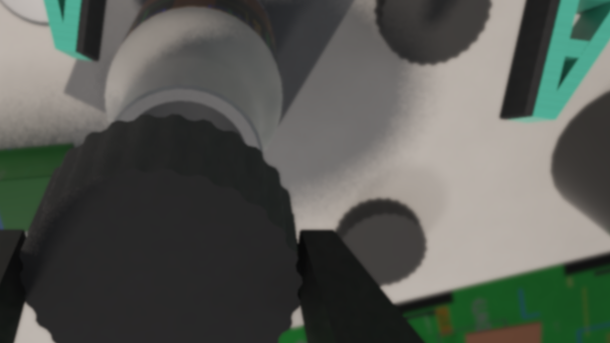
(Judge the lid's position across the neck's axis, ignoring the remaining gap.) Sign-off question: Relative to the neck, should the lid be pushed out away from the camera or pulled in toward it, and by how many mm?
Out away from the camera, 5.4 mm
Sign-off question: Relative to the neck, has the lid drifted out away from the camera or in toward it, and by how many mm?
In toward the camera, 5.4 mm
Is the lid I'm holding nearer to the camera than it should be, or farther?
It's nearer than it should be.
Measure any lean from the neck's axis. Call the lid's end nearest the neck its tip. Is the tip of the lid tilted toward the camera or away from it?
toward
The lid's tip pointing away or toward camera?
toward
